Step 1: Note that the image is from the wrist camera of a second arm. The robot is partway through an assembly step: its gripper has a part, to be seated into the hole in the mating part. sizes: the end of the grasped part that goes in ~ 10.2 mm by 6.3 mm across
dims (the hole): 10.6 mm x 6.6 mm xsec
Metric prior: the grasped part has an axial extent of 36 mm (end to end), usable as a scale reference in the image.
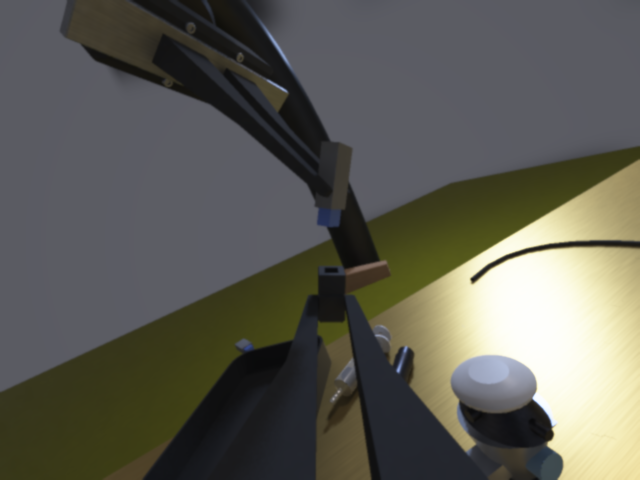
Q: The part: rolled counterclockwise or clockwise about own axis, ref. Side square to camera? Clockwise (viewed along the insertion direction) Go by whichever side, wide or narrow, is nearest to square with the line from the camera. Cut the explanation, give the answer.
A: clockwise

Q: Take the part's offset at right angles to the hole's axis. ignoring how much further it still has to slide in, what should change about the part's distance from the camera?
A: make it farther

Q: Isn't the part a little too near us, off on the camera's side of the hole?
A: Yes

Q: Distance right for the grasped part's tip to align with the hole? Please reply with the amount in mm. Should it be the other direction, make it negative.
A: 2

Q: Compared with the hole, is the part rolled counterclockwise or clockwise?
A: clockwise

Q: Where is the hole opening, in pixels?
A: (331, 270)

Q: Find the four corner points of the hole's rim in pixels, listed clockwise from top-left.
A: (324, 267), (337, 267), (338, 273), (324, 273)

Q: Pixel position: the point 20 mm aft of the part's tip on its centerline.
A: (333, 181)

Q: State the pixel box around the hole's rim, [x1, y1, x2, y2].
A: [324, 267, 338, 273]

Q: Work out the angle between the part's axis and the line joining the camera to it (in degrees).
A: 84

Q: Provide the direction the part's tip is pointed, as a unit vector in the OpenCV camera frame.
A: [-0.11, 0.98, 0.15]

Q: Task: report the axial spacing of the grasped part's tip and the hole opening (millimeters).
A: 22

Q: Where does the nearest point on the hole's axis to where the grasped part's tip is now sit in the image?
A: (331, 224)

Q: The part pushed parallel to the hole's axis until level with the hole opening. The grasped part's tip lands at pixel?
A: (327, 272)
